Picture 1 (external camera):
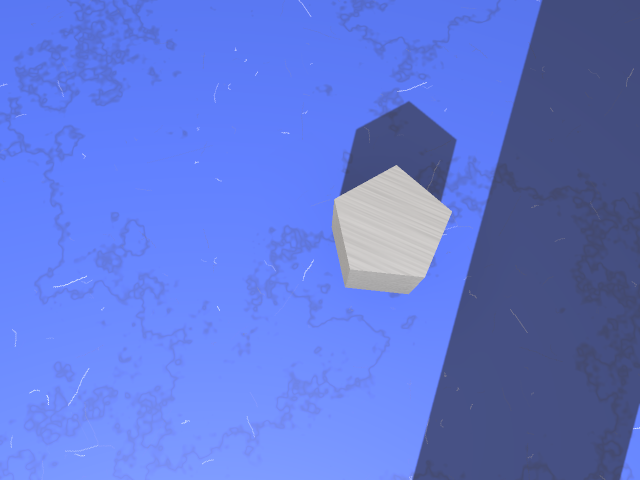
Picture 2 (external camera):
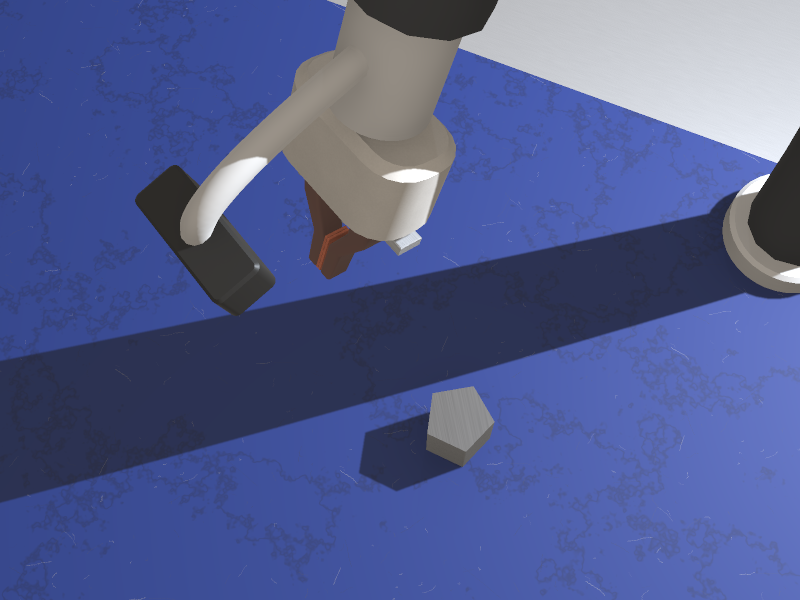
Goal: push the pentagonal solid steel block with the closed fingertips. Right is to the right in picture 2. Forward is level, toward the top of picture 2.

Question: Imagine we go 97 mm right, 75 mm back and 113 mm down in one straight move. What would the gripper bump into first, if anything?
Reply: Nothing
